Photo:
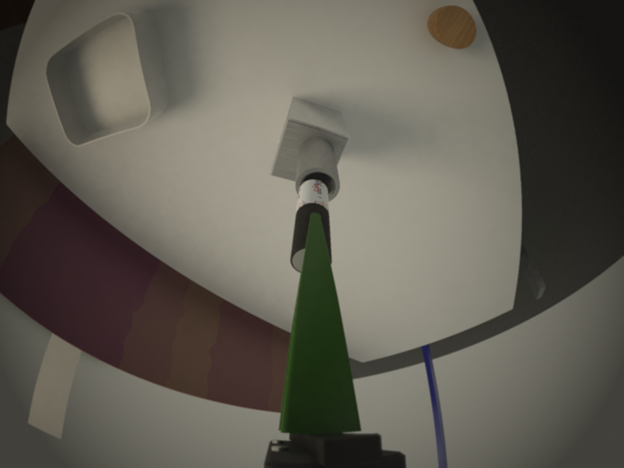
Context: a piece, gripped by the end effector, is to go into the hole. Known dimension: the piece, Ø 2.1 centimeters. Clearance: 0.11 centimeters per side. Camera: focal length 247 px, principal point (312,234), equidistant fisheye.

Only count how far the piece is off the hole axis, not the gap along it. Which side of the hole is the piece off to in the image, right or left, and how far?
Left, 3.3 mm
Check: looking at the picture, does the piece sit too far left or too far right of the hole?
Too far left
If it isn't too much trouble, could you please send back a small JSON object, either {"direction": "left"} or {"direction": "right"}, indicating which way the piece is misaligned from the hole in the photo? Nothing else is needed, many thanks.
{"direction": "left"}
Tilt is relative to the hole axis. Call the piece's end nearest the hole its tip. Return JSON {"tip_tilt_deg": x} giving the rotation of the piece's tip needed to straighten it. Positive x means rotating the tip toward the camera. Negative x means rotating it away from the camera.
{"tip_tilt_deg": 6}
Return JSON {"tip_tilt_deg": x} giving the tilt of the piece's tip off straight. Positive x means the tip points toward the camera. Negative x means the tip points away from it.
{"tip_tilt_deg": -6}
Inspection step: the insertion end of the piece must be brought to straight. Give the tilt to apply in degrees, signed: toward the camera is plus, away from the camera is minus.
6°
